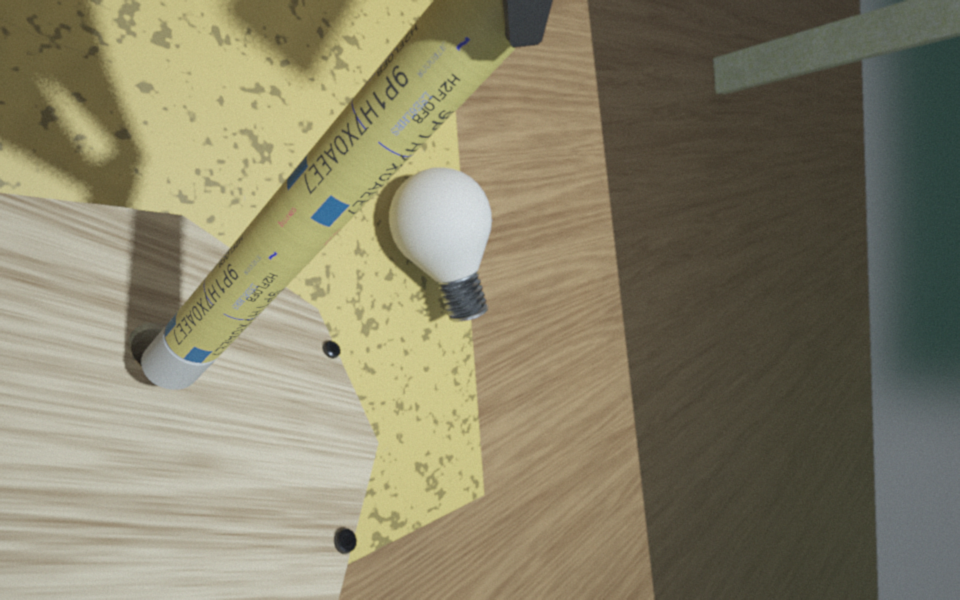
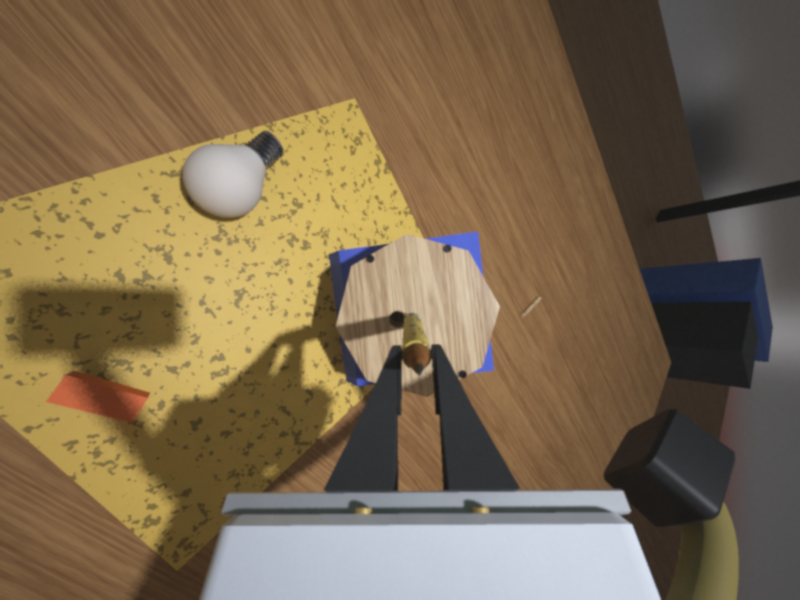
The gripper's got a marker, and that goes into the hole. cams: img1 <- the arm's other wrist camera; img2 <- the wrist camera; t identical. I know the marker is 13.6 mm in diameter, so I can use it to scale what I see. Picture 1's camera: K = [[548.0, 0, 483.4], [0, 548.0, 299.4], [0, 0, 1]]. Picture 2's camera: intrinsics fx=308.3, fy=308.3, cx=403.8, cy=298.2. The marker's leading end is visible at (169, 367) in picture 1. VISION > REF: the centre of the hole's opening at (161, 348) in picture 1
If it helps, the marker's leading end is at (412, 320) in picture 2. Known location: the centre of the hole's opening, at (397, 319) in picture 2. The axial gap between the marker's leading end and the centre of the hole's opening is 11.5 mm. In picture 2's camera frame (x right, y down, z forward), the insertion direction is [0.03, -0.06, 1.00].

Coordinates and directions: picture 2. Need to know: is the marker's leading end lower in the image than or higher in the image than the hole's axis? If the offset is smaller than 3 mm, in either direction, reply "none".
none

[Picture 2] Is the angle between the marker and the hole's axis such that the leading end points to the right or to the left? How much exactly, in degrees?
1 deg left

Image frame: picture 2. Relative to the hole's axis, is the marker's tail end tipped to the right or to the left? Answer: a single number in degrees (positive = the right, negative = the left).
1
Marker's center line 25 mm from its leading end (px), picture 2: (412, 325)
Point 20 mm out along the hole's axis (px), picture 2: (395, 322)
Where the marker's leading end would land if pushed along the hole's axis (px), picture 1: (150, 389)
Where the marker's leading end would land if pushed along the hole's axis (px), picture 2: (412, 318)
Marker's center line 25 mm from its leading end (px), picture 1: (216, 314)
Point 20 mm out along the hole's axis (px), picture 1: (194, 308)
